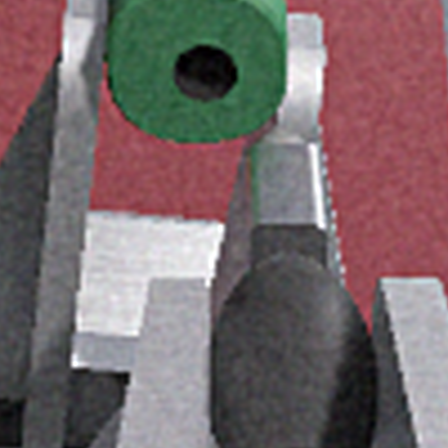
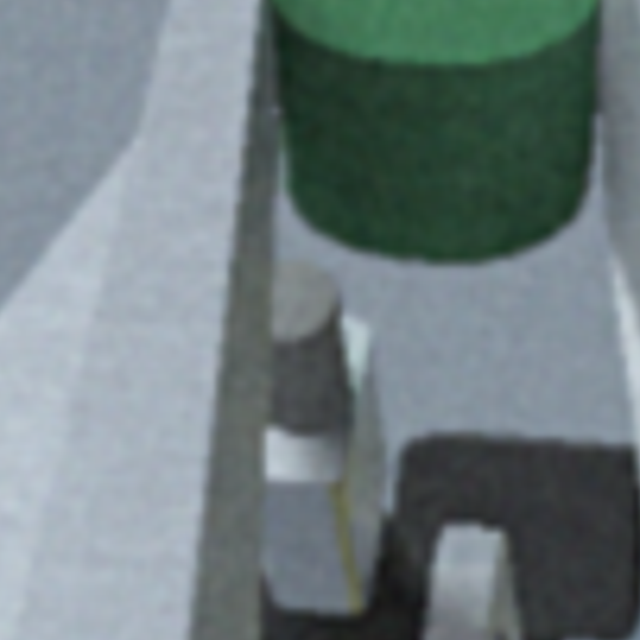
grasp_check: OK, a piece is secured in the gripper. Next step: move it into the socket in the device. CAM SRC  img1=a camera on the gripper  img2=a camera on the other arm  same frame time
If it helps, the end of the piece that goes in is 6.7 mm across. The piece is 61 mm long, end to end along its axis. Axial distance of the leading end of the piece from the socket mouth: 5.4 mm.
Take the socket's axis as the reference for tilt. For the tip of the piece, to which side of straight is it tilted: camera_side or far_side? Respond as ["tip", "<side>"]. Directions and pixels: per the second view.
["tip", "camera_side"]
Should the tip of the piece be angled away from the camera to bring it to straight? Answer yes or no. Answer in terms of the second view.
yes
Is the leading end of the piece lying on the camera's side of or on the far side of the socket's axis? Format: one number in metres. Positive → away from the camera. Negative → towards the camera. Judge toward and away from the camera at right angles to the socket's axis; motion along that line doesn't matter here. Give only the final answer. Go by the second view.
-0.0056
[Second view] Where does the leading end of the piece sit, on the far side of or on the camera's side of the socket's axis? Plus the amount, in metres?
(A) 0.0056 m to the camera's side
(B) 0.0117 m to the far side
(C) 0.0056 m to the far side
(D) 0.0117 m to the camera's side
A
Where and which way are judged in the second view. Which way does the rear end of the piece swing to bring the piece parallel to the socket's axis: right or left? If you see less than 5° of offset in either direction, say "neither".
neither
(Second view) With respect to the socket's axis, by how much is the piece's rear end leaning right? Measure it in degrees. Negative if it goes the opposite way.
3.4
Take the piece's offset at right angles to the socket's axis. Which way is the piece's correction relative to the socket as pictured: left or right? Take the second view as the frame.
Right
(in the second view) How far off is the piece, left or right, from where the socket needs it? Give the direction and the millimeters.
9.4 mm left
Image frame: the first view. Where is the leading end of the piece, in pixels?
(280, 157)
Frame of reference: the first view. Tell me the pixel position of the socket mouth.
(205, 73)
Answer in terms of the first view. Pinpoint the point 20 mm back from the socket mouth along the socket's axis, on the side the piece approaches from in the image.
(206, 185)
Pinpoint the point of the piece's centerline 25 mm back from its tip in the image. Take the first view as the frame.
(286, 264)
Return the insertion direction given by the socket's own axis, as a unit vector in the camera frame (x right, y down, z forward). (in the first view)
[-0.03, -0.73, 0.68]
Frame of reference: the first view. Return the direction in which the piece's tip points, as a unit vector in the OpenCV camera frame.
[-0.02, -0.57, 0.82]
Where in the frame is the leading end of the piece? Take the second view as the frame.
(287, 298)
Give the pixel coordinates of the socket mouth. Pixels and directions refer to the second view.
(425, 173)
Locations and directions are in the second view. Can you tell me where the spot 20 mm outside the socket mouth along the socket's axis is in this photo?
(429, 390)
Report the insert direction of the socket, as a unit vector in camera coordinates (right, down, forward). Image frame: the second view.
[-0.02, -0.80, -0.60]
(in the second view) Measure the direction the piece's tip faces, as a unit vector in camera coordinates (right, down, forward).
[-0.07, -0.66, -0.75]
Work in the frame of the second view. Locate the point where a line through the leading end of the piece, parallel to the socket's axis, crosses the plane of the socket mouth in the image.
(283, 235)
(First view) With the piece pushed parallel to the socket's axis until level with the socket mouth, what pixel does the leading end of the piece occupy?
(278, 129)
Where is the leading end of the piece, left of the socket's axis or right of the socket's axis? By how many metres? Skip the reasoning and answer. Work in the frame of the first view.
0.0079 m right
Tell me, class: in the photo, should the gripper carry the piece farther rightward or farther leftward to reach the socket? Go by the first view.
It should carry it farther leftward.
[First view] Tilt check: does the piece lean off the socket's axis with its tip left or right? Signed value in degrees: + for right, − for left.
0.8
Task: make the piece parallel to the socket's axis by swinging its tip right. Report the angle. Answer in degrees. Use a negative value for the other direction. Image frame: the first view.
-0.8
